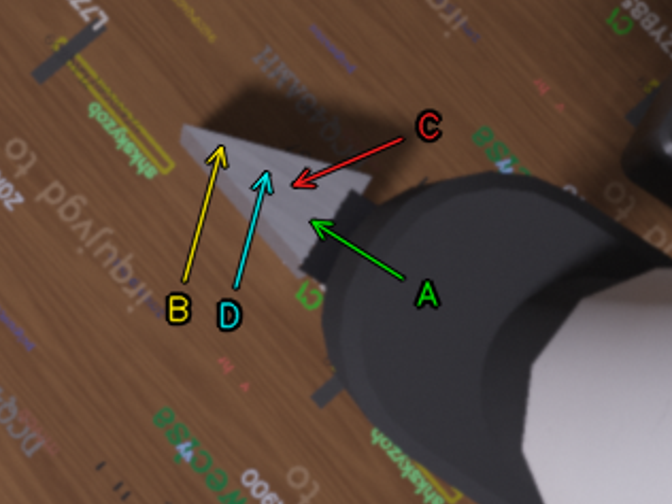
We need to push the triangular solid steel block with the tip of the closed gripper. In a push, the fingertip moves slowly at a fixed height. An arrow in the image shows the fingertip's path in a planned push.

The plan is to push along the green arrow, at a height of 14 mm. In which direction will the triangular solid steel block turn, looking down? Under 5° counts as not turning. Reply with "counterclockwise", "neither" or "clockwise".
neither
